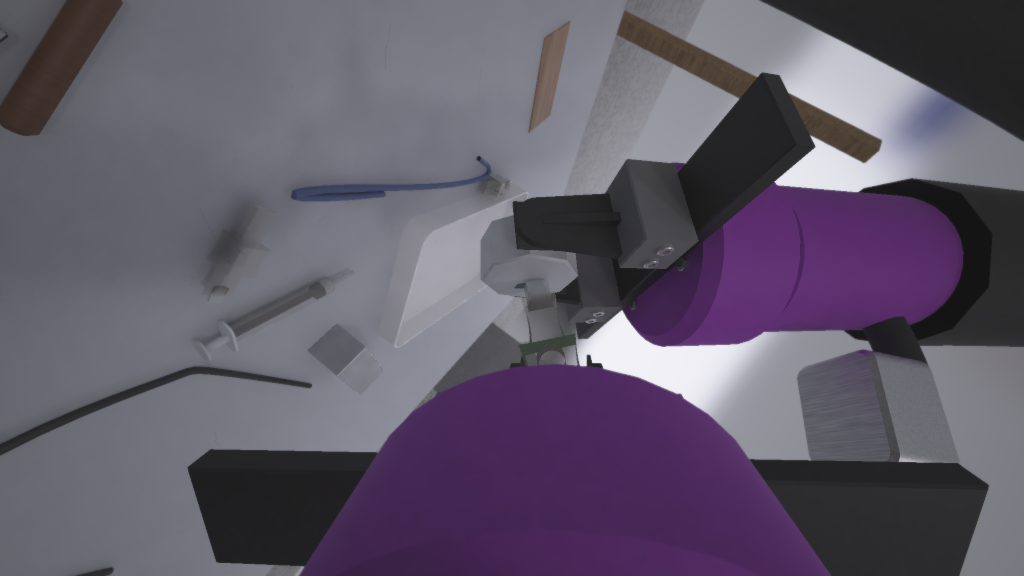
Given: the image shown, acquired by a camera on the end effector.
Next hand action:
Swing the grasped piece's tail end 7.6° to the left, pivoting on its tip. Twist it 7.2° clockwise, as seen from its tail end. Move the grasped piece 3 mm to the left and 4 mm away from the viewer. Then push it straight in.

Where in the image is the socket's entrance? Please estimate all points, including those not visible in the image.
[527, 285]

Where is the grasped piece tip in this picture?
[535, 281]

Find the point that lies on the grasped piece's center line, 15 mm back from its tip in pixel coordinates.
[544, 323]

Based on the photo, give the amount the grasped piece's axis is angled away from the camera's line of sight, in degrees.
67.0°

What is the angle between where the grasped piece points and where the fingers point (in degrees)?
53.8°

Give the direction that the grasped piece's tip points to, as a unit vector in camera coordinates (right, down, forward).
[-0.18, -0.91, 0.37]

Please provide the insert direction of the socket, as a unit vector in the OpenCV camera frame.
[-0.04, -0.91, 0.40]

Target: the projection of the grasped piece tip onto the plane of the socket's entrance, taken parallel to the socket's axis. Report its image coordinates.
[535, 279]

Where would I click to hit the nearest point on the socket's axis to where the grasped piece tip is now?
[527, 287]
